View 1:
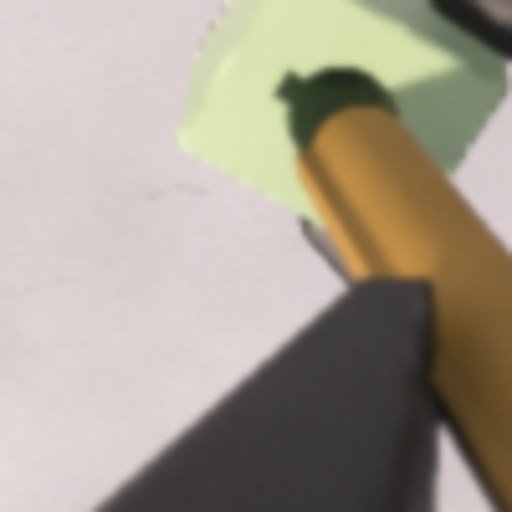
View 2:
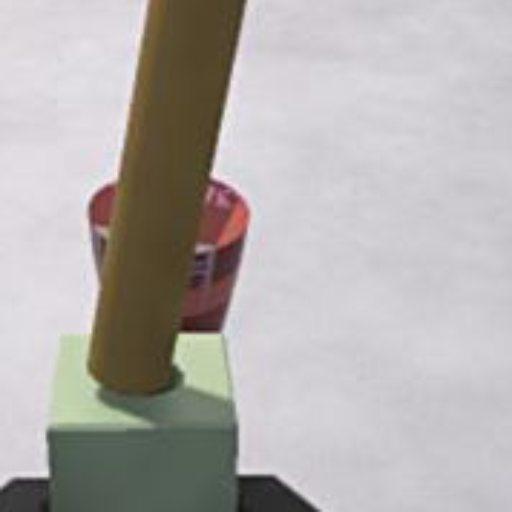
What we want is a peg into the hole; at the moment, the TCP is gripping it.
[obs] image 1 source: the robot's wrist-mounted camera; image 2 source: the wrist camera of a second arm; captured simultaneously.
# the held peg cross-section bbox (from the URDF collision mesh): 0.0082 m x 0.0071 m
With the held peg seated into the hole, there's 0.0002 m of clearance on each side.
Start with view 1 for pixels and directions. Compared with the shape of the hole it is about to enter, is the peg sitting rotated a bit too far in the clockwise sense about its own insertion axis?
No
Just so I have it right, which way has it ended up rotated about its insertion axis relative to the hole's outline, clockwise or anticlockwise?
Anticlockwise
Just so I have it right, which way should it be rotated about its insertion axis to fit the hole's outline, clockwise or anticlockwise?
Clockwise
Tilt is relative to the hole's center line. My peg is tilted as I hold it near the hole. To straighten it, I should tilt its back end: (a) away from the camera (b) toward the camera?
a
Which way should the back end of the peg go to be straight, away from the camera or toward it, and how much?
Away from the camera, 6 degrees.
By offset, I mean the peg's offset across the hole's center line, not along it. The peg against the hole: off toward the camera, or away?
away
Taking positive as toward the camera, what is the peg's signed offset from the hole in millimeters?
-2 mm
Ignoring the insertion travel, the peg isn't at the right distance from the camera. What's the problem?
It's too far from the camera.
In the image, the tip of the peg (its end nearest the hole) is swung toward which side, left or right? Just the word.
left
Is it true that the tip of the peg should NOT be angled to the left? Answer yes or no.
yes
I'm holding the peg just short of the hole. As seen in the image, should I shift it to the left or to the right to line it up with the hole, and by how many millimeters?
To the left, 1 mm
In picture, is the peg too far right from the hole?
Yes
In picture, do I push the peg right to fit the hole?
No
